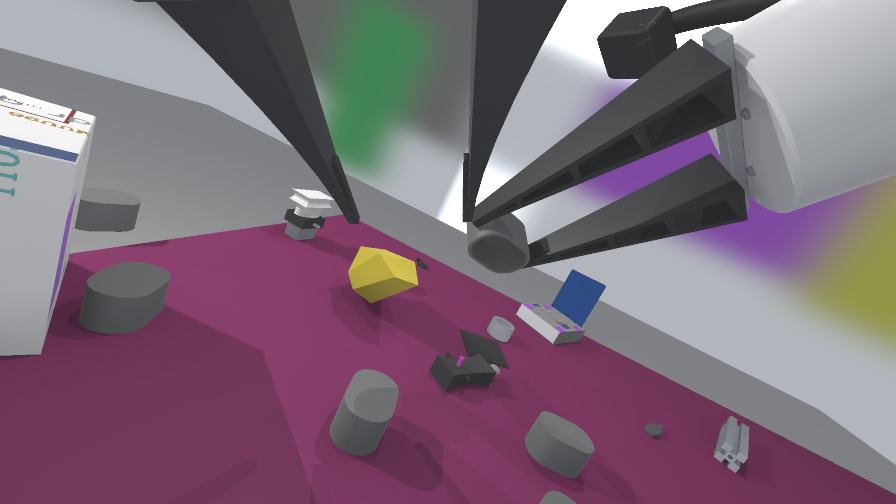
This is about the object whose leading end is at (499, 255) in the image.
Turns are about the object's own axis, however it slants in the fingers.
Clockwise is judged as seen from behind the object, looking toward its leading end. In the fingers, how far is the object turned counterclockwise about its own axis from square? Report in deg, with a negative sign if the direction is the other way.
-8
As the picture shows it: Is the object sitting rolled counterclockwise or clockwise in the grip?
counterclockwise
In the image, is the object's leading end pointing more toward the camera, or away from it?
toward
